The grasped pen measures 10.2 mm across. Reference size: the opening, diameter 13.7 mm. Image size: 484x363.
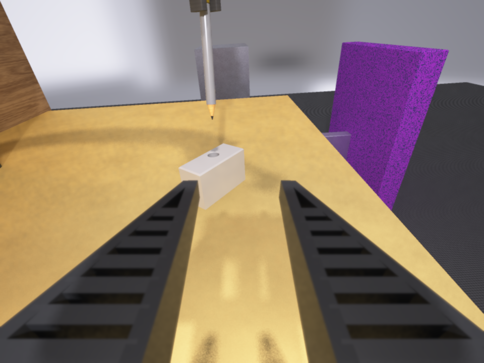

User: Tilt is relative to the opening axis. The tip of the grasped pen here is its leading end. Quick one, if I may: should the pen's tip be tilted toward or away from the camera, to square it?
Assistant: Away
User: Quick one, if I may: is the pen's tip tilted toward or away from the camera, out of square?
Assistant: Toward
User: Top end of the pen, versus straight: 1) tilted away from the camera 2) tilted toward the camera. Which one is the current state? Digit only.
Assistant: 1
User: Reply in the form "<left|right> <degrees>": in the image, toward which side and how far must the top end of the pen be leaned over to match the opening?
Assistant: left 3
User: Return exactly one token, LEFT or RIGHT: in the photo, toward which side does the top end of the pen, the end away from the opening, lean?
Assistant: RIGHT
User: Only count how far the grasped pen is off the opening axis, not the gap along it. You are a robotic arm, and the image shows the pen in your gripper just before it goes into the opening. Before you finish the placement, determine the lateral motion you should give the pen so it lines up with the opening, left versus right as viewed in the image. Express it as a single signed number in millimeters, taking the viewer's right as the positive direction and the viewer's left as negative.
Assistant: -4 mm
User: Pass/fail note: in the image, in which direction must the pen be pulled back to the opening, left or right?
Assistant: Left
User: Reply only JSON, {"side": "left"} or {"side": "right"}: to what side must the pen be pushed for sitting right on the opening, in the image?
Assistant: {"side": "left"}
